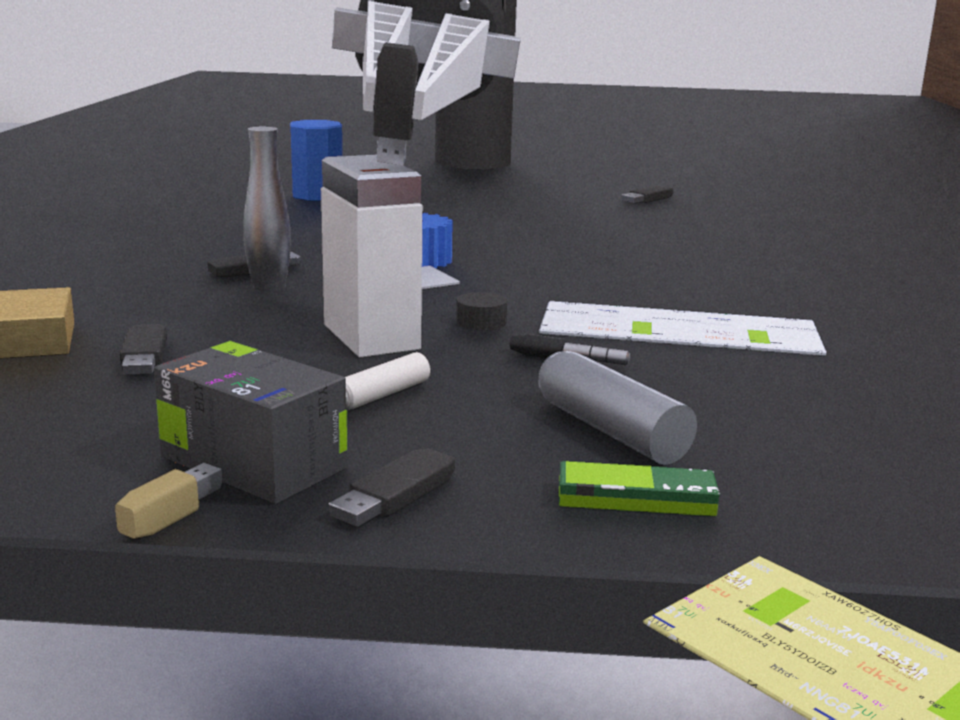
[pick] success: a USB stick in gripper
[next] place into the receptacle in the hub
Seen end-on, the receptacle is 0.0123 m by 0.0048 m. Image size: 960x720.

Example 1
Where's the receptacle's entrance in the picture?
[374, 170]

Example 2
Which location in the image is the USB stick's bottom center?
[390, 161]

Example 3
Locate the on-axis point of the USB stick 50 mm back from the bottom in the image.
[398, 47]

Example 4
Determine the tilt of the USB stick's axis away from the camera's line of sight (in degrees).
68°

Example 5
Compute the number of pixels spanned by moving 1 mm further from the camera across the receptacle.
0.4

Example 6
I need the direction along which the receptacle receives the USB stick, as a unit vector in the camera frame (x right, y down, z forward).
[-0.03, 0.94, 0.35]

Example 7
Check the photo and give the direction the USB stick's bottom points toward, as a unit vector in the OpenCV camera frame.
[-0.11, 0.84, 0.53]

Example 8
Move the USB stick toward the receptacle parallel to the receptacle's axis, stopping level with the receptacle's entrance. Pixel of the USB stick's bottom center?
[390, 168]

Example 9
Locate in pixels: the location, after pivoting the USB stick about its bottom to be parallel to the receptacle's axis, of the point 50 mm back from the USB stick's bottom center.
[390, 42]

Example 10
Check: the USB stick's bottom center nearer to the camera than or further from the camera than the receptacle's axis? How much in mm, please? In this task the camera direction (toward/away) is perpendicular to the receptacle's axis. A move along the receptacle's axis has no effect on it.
Hard to tell from this view: somewhere between 0.0 mm and 10.0 mm further. I'd look again from closer, or from another side.

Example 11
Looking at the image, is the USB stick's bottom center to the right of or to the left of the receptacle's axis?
right

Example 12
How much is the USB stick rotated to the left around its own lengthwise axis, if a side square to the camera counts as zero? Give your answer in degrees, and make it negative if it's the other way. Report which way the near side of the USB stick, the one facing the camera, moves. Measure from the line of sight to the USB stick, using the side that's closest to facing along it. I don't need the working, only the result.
7

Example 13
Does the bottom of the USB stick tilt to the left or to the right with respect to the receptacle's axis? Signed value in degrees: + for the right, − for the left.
-4

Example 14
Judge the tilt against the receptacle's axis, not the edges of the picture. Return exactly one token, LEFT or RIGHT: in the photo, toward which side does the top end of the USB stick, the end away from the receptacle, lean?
RIGHT

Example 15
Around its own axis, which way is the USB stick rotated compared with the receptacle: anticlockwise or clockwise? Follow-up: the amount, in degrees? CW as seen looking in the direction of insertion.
clockwise, 30°

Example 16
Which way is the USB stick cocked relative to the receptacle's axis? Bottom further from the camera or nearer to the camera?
further
